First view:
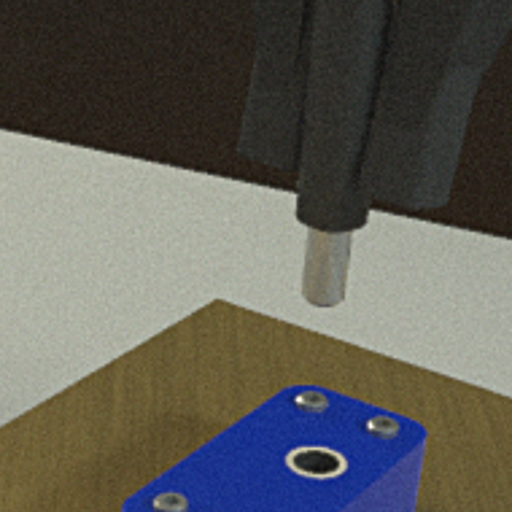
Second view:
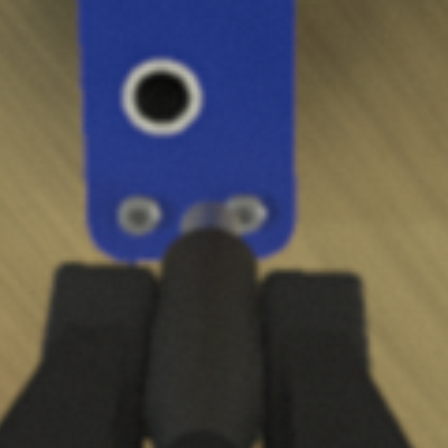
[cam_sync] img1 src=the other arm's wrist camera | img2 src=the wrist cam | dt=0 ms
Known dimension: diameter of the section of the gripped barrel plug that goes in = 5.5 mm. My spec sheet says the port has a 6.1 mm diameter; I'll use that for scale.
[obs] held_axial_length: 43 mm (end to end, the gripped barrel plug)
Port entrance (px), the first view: (316, 462)
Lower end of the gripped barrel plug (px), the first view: (322, 301)
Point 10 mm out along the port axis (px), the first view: (324, 392)
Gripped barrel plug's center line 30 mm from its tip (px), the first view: (348, 60)
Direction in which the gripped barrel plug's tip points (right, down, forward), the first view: [-0.05, 0.82, 0.57]
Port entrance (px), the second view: (162, 97)
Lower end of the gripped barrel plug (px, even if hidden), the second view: (211, 225)
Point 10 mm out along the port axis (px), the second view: (157, 129)
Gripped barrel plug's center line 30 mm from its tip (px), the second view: (205, 375)
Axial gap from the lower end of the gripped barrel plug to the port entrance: 18.5 mm
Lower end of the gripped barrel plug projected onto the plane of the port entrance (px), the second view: (213, 157)
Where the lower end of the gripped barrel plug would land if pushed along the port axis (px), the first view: (307, 429)
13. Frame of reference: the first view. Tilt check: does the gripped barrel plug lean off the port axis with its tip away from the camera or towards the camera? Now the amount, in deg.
0°
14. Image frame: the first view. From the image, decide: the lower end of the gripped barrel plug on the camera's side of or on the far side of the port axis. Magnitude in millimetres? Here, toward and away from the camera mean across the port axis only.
Far side, 8.2 mm
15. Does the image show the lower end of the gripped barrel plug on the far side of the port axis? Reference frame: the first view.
Yes
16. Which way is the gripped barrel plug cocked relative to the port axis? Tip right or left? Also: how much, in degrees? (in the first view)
0°
